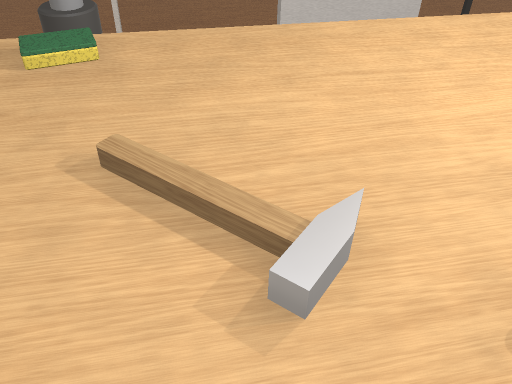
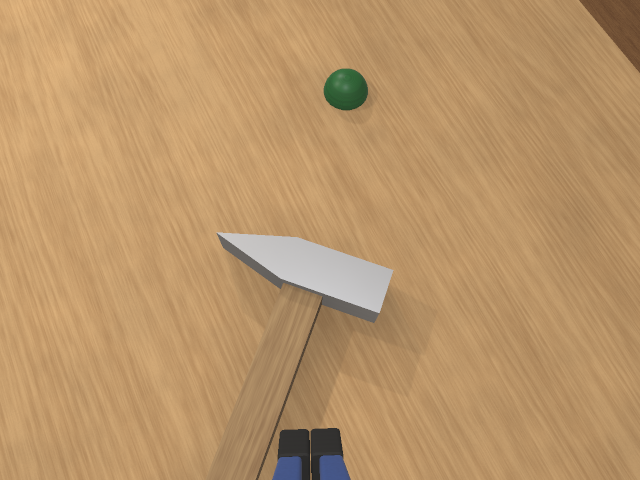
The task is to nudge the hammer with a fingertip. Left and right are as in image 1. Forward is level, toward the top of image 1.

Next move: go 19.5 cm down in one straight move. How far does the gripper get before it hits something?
About 18.4 cm
